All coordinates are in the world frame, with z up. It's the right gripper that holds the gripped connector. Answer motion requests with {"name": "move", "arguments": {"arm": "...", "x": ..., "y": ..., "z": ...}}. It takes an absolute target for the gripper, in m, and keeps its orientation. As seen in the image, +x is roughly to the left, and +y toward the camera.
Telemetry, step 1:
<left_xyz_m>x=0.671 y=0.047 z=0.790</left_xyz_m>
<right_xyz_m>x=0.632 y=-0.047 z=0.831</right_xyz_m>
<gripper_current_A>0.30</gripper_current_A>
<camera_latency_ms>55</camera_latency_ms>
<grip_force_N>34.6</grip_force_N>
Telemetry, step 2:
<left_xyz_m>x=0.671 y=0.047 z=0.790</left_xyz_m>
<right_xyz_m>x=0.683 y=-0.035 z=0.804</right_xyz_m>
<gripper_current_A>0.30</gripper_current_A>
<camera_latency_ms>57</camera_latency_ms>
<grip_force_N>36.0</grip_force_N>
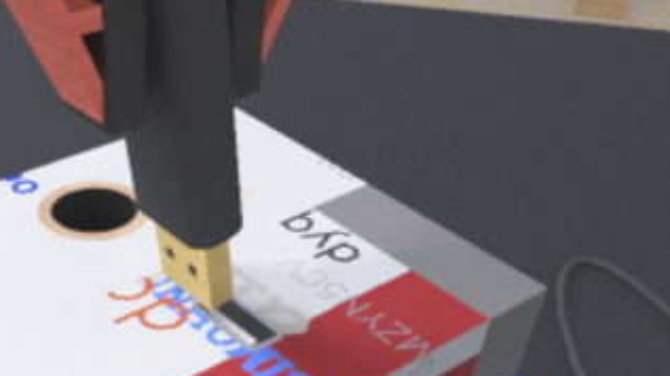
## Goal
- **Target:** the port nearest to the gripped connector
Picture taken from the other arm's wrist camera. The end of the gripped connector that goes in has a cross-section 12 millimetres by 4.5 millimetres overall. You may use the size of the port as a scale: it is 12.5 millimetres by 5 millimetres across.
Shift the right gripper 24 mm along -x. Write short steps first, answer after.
Now at x=0.683 y=-0.035 z=0.804
Move by x=-0.024 y=0.000 z=0.000
x: 0.683 - 0.024 = 0.659
y: -0.035 + 0.000 = -0.035
z: 0.804 + 0.000 = 0.804
Final answer: {"name": "move", "arguments": {"arm": "right", "x": 0.659, "y": -0.035, "z": 0.804}}
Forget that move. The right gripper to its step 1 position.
{"name": "move", "arguments": {"arm": "right", "x": 0.632, "y": -0.047, "z": 0.831}}
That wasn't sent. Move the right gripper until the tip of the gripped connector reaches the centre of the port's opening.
{"name": "move", "arguments": {"arm": "right", "x": 0.677, "y": -0.029, "z": 0.803}}
